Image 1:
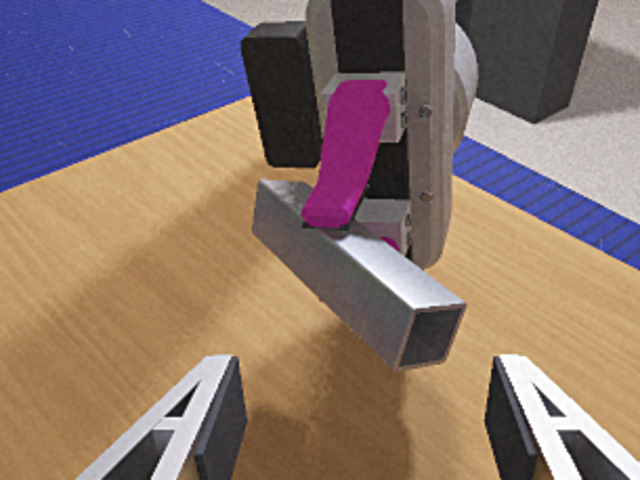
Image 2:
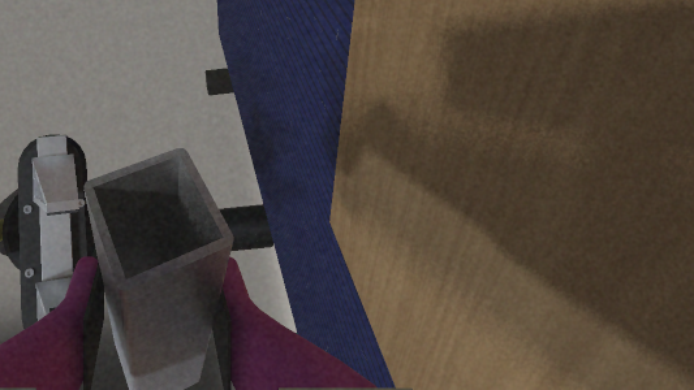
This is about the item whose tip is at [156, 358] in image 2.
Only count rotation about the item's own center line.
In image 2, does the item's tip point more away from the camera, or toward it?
away
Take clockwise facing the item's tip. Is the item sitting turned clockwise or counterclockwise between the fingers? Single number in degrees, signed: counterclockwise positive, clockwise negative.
-22.8
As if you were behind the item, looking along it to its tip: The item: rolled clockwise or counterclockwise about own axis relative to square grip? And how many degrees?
counterclockwise, 22.8 deg
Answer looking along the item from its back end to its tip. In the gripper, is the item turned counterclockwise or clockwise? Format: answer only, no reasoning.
counterclockwise
